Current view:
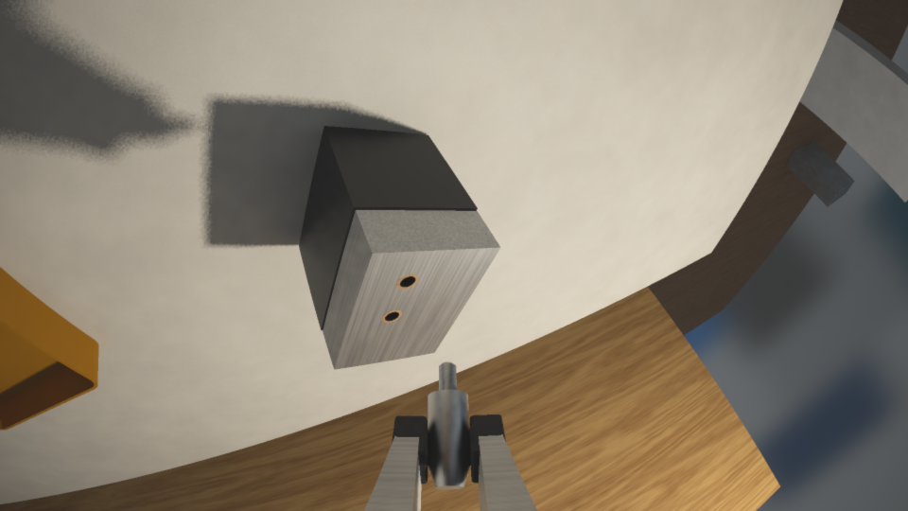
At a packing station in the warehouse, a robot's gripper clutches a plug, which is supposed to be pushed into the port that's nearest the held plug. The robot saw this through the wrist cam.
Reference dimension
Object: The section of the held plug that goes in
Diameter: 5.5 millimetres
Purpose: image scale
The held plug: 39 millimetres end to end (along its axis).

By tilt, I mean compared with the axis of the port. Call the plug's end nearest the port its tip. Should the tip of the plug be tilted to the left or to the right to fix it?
The tip should be tilted to the left.
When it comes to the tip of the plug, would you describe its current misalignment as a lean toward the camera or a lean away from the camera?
Away
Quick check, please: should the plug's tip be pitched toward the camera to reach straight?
Yes
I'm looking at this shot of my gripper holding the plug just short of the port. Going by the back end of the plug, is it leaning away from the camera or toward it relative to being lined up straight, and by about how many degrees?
Toward the camera, 5°
